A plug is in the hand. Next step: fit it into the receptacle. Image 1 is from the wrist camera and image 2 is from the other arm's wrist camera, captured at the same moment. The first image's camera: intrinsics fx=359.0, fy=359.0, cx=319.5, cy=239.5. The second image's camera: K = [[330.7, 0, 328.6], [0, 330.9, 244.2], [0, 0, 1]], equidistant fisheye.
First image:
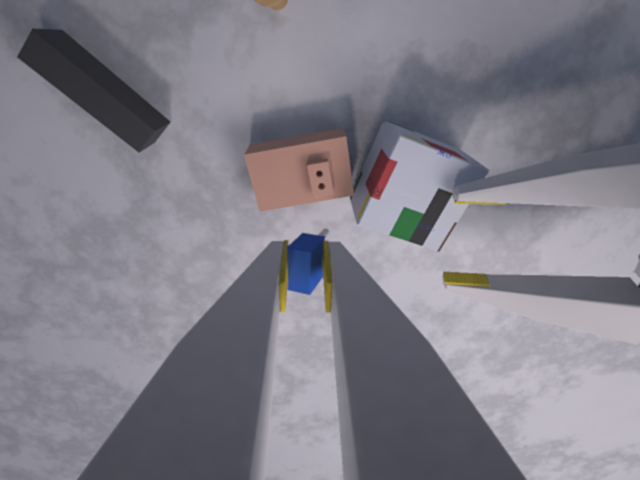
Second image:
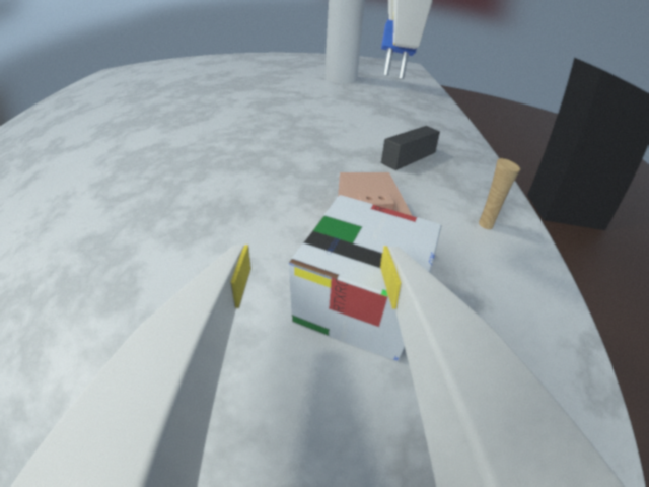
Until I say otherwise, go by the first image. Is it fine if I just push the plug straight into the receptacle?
No. Swing the plug's back end 20.2 degrees to the right and 8.6 degrees further from the camera, pivoting on its leading end. Roll it 11.1 degrees anticlockwise, as seen from its back end. Then slide it straight in.
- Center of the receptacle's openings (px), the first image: [320, 180]
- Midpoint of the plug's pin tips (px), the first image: [325, 240]
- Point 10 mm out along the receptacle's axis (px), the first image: [320, 185]
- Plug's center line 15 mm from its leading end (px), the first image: [313, 254]
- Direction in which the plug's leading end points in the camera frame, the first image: [0.33, -0.36, 0.87]
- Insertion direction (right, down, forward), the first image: [-0.03, -0.48, 0.88]
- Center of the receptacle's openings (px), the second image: [376, 197]
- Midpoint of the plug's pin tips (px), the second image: [393, 77]
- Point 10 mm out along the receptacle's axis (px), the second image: [378, 184]
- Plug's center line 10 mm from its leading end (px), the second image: [396, 59]
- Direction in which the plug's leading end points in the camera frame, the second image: [-0.17, 0.92, 0.35]
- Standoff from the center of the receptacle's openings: 75.9 mm
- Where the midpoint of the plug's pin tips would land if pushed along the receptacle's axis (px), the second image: [376, 197]
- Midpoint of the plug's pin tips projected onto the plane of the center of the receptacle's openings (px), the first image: [319, 179]
